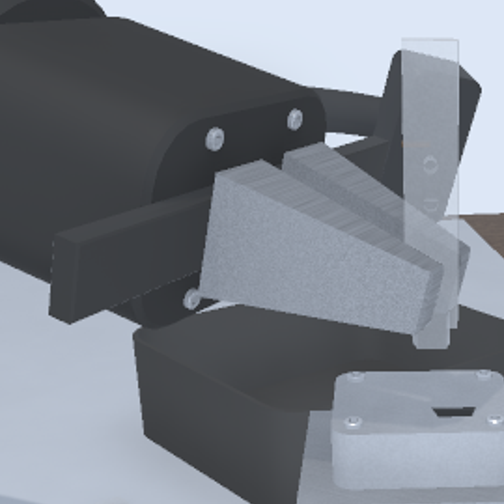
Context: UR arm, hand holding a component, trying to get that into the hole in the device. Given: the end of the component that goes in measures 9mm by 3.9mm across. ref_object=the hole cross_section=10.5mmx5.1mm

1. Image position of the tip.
(431, 346)

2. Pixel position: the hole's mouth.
(454, 412)

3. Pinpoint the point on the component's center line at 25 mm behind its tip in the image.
(431, 244)

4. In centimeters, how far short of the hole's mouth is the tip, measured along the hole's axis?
2.08 cm

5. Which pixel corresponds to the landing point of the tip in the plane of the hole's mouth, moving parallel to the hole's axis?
(431, 425)

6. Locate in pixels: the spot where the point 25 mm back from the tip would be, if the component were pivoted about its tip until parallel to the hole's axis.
(431, 244)

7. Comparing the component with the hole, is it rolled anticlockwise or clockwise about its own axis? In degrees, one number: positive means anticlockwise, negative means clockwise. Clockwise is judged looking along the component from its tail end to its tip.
-1

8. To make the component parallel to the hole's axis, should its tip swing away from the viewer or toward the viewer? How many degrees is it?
0°

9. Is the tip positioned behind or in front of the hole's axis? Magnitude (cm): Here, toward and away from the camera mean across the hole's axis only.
0.84 cm in front

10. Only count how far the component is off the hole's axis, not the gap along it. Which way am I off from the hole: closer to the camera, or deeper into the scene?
Closer to the camera.
